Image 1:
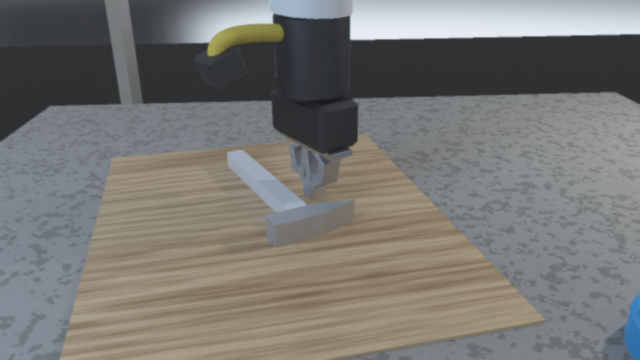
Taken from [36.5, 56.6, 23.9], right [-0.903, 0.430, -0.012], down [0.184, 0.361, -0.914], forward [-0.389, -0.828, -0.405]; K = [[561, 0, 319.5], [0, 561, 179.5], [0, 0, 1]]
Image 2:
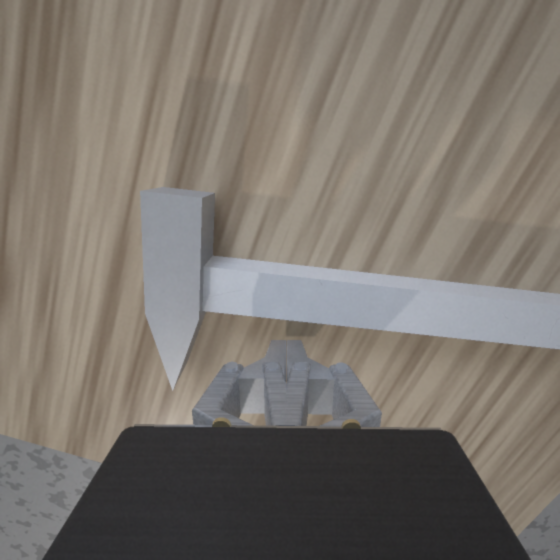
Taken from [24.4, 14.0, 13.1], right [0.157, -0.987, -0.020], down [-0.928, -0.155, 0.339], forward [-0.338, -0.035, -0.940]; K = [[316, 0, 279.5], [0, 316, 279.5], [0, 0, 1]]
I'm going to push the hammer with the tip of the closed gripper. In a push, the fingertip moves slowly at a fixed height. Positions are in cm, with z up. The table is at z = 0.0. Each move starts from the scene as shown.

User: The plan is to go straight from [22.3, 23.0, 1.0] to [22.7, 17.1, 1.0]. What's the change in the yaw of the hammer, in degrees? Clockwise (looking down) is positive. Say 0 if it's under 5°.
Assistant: 36

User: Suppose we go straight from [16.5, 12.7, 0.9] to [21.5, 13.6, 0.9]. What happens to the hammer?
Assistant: It slides, and turns counterclockwise by about 45° (seen from above).

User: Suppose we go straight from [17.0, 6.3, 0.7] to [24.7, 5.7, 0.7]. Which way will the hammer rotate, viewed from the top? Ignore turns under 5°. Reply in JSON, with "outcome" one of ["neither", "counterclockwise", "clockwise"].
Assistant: {"outcome": "counterclockwise"}

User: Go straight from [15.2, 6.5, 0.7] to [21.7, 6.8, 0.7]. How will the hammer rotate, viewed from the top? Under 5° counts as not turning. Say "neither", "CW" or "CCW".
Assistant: CCW

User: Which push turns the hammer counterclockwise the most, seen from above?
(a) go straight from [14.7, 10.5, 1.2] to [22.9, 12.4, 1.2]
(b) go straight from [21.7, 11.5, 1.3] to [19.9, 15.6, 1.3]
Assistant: (a)

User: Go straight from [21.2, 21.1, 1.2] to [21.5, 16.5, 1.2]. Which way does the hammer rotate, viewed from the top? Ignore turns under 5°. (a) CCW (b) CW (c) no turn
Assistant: b

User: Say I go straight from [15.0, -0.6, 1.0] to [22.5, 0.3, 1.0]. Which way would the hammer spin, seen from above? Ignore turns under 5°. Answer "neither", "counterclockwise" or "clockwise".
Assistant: counterclockwise

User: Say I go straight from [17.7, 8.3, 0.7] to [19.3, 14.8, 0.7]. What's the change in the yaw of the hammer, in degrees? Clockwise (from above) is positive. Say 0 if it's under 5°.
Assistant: -24
